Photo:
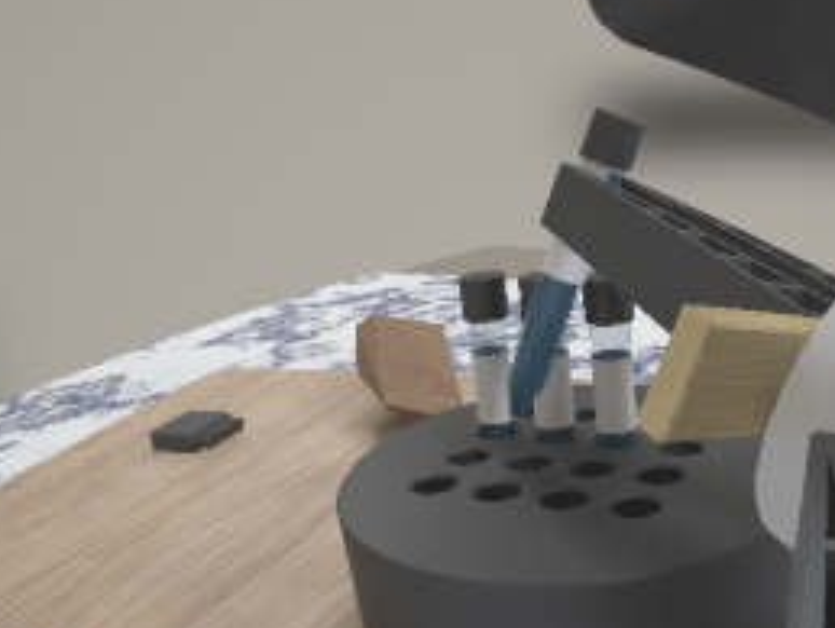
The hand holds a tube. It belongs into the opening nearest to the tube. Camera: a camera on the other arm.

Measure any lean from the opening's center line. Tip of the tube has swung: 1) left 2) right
1

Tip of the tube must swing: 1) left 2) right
2

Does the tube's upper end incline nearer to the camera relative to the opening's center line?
yes

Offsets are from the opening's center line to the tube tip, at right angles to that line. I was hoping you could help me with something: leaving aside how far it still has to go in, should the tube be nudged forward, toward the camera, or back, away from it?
forward

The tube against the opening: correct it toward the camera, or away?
toward the camera

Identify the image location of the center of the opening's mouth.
(528, 461)

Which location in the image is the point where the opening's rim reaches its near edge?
(529, 469)

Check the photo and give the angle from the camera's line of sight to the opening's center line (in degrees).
67.4

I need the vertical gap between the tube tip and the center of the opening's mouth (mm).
10.7

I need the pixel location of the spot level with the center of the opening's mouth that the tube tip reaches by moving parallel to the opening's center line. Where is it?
(518, 456)

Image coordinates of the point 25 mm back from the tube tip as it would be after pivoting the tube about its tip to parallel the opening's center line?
(503, 318)

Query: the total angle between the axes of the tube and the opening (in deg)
23.6
